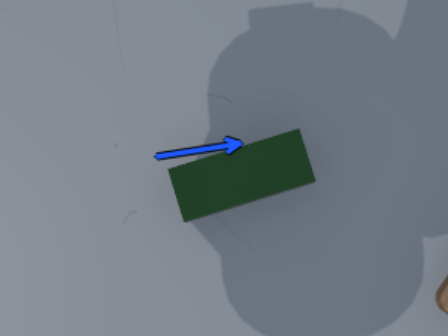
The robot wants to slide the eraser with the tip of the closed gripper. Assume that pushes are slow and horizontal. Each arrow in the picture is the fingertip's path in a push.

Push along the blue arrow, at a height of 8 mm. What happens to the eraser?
It slides along with almost no turn.
